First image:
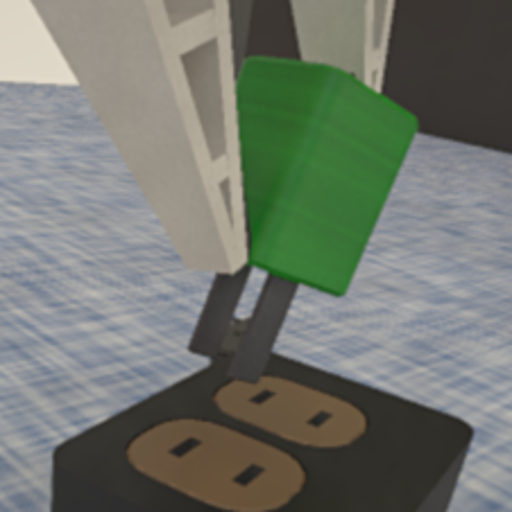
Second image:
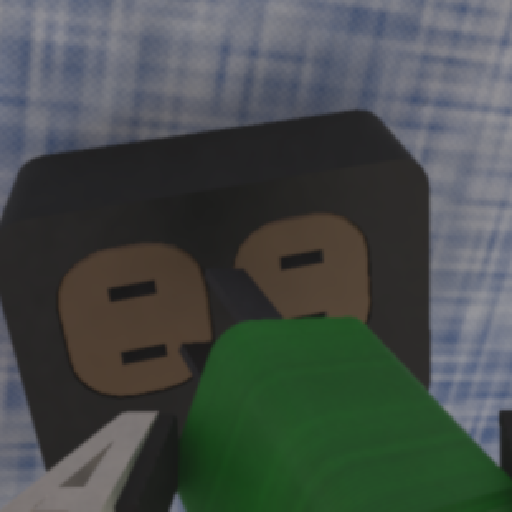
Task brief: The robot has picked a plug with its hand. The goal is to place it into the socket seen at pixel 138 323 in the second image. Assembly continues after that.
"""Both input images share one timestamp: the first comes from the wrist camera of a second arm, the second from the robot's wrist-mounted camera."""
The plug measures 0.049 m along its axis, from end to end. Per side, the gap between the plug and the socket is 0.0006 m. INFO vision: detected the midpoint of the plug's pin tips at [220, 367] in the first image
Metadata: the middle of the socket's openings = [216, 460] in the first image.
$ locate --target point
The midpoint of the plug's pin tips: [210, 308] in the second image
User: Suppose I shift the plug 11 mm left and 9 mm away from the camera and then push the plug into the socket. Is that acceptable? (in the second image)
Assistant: No. Tilt the plug's rear end 18° left and 4° towards the camera, pivoting on its leading end. Turn it 25° counterclockwise, as seen from its rear end. Then make that move, and slide it straight in.

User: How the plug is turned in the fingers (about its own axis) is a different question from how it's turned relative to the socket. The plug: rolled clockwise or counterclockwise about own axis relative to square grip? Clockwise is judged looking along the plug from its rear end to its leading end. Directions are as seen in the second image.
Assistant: clockwise

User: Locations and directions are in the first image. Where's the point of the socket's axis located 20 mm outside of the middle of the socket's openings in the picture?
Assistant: [234, 351]

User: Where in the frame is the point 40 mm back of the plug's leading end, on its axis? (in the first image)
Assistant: [310, 144]

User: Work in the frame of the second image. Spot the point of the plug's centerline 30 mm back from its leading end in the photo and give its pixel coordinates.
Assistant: [313, 460]

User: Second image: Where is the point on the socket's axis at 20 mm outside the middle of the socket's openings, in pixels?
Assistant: [137, 413]

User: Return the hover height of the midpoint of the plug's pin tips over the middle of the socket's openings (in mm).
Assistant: 11 mm

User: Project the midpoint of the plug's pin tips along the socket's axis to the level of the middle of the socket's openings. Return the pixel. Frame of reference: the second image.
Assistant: [204, 268]

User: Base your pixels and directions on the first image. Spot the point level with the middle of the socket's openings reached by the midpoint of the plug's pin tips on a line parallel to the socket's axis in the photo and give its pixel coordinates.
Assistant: [212, 420]

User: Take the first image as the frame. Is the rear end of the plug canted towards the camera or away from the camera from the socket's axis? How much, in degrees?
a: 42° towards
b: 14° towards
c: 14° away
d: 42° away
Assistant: c
